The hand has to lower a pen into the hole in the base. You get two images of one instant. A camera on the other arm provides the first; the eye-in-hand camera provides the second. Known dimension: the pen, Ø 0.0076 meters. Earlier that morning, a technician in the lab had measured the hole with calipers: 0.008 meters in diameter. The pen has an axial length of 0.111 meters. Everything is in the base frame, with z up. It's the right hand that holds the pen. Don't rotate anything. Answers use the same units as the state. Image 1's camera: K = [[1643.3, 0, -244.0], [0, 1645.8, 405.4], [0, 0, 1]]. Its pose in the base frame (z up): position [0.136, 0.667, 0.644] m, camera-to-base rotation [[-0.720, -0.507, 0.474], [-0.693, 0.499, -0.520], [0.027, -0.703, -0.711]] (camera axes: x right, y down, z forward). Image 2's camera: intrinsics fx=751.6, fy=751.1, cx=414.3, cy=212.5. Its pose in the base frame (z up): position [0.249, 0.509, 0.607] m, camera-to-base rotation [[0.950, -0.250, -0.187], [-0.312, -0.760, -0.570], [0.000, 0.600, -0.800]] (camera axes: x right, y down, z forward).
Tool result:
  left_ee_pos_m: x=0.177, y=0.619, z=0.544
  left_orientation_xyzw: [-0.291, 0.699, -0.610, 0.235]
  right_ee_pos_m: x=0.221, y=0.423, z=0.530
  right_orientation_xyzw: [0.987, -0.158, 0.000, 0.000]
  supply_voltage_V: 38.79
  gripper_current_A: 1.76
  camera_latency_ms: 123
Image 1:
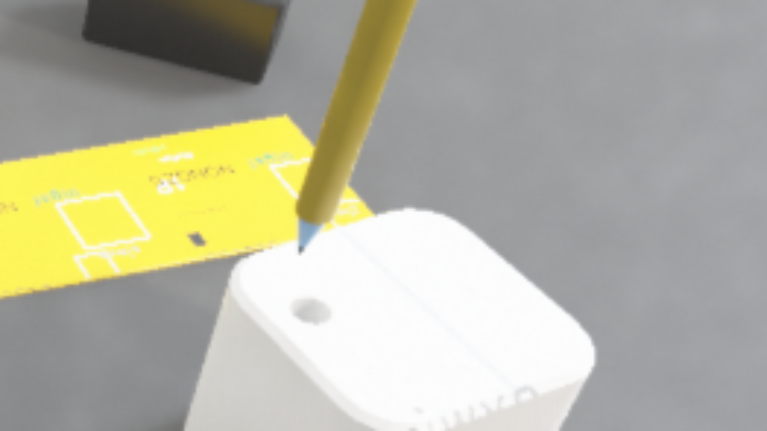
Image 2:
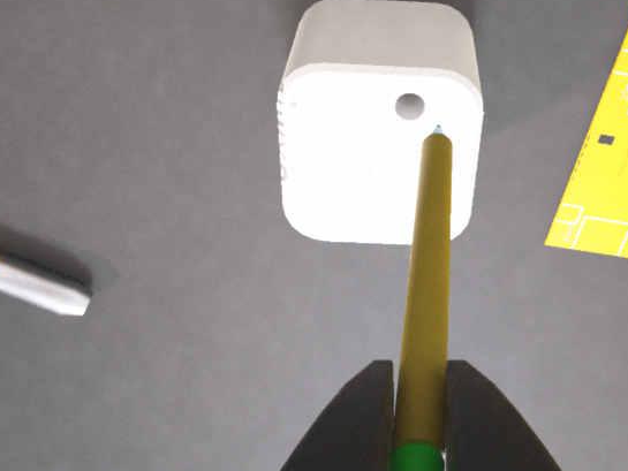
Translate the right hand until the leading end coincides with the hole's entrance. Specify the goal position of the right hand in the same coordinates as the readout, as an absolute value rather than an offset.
x=0.214, y=0.426, z=0.522
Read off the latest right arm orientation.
[0.987, -0.158, 0.000, 0.000]
